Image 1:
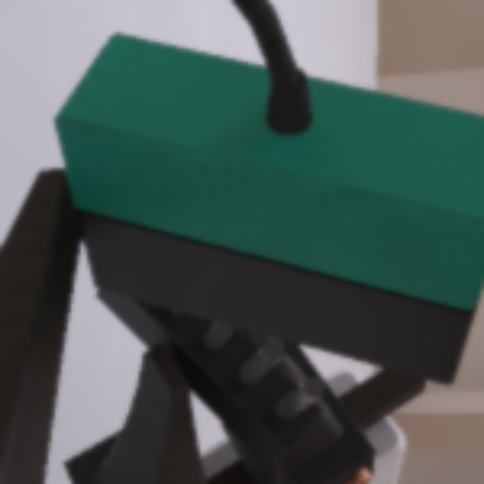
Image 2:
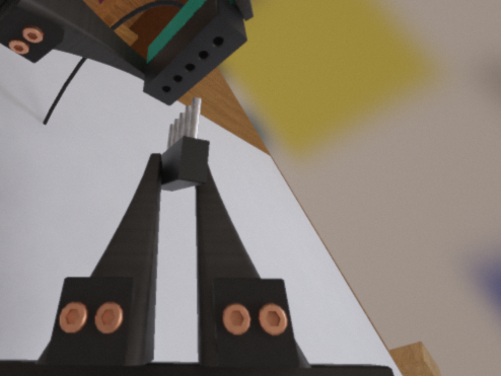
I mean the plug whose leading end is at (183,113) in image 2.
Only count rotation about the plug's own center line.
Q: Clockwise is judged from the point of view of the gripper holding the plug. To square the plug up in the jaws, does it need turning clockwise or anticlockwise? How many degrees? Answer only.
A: anticlockwise, 17°
